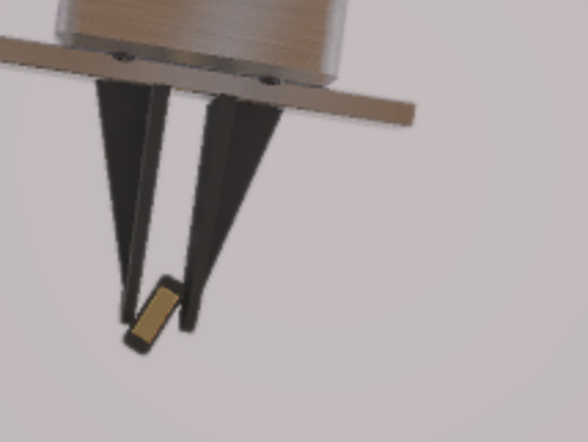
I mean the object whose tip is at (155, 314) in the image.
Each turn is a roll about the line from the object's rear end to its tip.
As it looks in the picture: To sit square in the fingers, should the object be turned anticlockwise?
yes
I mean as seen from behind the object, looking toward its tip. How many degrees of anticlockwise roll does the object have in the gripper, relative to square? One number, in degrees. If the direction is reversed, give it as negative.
24
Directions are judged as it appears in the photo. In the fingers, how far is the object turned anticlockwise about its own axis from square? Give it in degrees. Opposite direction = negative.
-24
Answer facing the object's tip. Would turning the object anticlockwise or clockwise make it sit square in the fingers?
anticlockwise
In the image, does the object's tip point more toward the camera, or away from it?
toward
